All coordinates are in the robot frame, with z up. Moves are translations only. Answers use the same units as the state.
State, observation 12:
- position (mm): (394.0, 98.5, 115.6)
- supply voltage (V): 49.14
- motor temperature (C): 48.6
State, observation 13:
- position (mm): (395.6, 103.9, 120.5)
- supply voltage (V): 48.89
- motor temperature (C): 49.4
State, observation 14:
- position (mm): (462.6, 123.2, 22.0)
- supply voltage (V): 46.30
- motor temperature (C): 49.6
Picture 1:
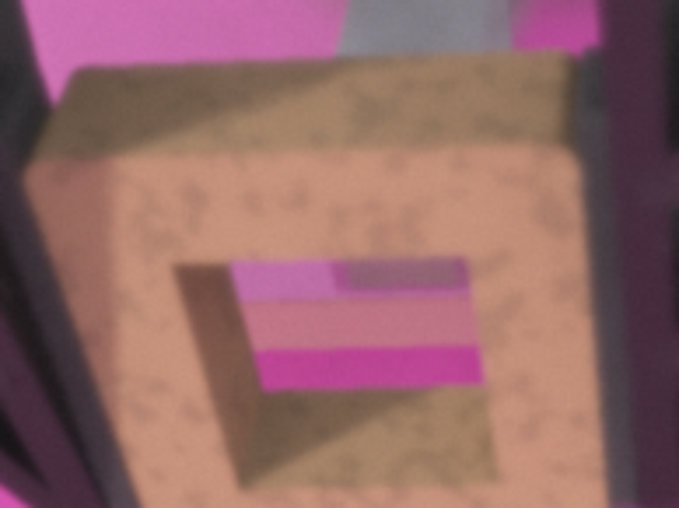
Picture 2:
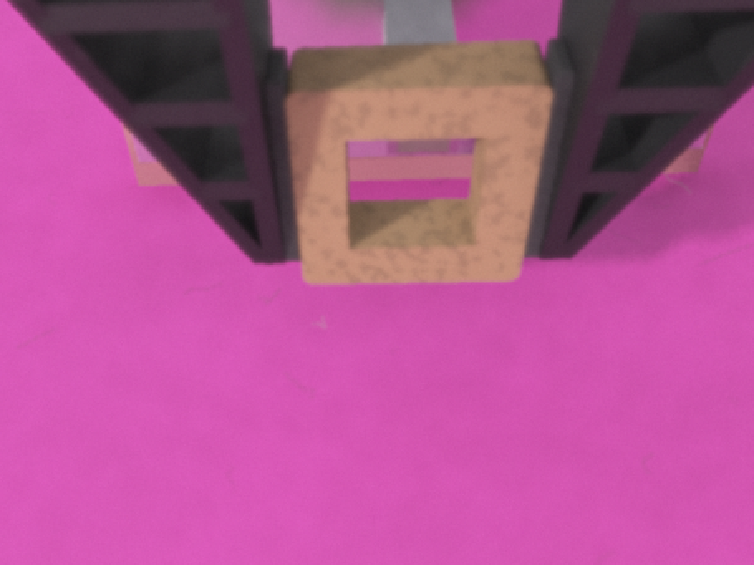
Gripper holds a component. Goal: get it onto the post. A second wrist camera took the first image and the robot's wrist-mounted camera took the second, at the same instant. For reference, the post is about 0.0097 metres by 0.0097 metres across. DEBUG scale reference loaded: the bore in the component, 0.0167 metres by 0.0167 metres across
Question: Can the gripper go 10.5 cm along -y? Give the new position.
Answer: (462.6, 18.2, 22.0)
